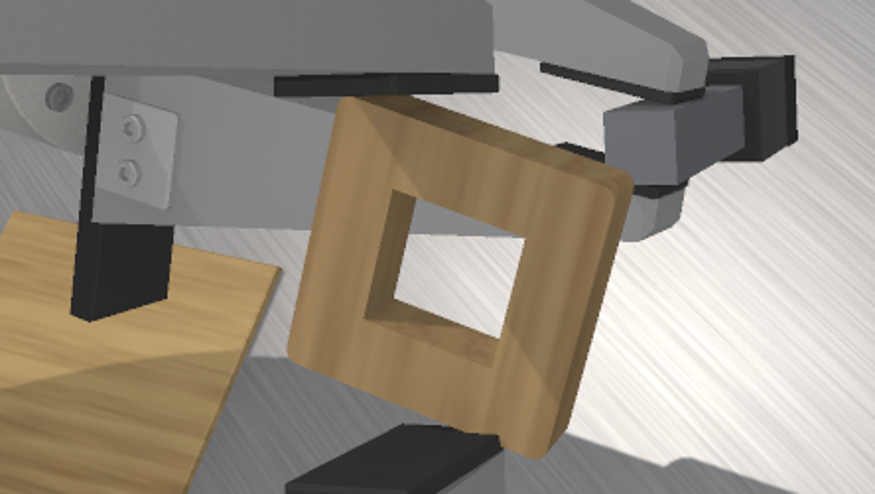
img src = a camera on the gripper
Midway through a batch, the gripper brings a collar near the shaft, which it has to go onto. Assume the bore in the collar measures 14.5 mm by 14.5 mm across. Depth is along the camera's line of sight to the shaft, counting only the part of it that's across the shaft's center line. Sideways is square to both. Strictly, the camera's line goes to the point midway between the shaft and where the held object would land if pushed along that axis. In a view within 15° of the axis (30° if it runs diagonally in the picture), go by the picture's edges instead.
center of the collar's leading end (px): (469, 259)
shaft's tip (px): (639, 148)
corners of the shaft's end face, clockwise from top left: (602, 112), (674, 110), (677, 184), (606, 185)
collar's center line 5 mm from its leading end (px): (449, 274)
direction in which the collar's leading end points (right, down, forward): [0.27, -0.19, 0.94]
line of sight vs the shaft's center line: 19 deg
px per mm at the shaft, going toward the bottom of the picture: 7.1
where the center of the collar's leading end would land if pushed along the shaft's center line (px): (627, 181)
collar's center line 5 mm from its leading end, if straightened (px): (449, 270)
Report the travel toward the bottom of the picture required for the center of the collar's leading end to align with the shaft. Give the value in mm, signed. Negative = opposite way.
-3.6
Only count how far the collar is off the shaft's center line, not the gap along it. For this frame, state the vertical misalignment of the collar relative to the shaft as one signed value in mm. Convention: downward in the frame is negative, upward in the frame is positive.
-3.6 mm
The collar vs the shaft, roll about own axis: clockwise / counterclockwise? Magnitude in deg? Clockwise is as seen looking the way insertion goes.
clockwise, 20 deg
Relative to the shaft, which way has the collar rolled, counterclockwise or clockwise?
clockwise
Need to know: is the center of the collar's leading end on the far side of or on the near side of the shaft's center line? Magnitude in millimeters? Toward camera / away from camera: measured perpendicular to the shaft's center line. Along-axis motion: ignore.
far side, 3.8 mm
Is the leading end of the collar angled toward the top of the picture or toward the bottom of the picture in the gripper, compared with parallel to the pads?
up
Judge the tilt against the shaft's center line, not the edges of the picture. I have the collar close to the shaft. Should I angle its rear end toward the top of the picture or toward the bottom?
Top
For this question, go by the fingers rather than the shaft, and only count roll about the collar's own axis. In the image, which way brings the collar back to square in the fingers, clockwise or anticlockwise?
anticlockwise
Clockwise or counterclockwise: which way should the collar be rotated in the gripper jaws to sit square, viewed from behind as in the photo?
Counterclockwise
